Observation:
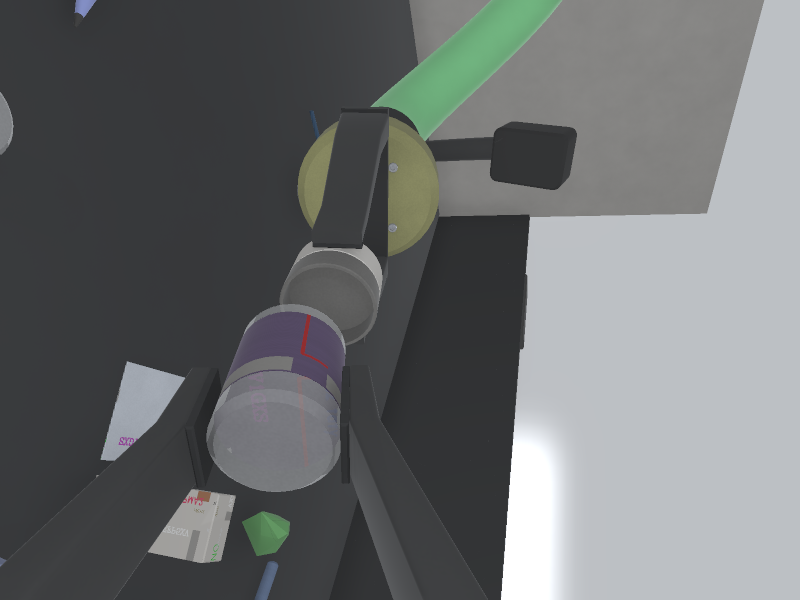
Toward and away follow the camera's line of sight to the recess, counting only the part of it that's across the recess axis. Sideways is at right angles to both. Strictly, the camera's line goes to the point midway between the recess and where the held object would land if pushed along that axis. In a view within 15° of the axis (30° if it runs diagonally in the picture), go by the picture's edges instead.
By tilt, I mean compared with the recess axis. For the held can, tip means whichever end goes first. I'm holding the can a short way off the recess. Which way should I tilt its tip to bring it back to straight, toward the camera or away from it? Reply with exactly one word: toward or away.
toward
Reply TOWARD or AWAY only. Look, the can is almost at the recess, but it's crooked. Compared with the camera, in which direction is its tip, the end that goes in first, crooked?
AWAY
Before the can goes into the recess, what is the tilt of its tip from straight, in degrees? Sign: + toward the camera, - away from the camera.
-6°
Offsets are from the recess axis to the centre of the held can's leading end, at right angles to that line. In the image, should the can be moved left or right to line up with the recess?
Right
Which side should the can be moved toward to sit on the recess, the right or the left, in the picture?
right
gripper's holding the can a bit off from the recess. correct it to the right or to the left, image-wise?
to the right
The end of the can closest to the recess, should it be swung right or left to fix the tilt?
It should be swung right.
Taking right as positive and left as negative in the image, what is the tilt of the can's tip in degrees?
-5°
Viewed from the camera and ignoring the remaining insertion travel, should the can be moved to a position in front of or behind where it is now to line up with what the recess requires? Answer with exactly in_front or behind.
behind
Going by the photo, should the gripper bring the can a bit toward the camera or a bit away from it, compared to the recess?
A bit away from the camera, 1.2 mm.
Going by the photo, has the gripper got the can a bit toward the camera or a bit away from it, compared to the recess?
A bit toward the camera, 1.2 mm.
